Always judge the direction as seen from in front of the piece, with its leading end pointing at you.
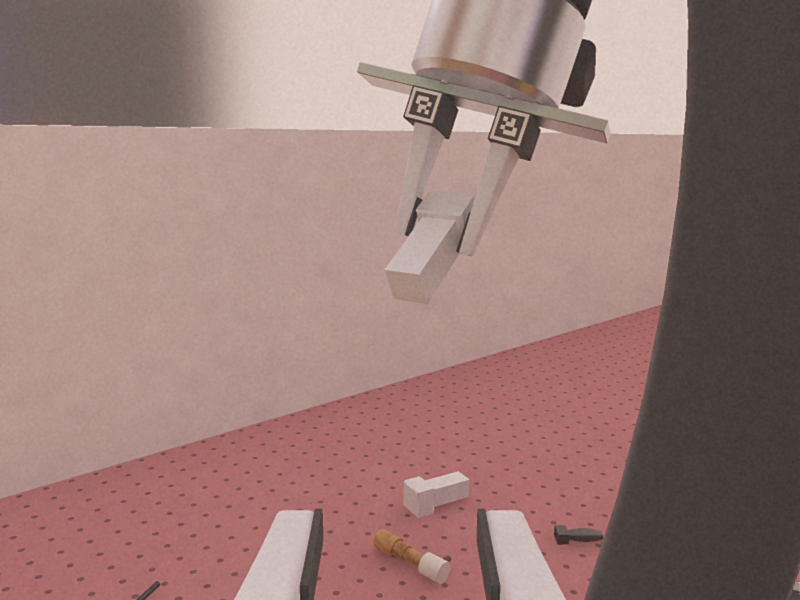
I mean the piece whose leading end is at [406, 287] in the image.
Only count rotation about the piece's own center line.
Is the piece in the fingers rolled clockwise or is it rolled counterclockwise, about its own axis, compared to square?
Counterclockwise
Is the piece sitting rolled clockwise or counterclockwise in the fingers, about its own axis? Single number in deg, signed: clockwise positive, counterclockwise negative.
-13
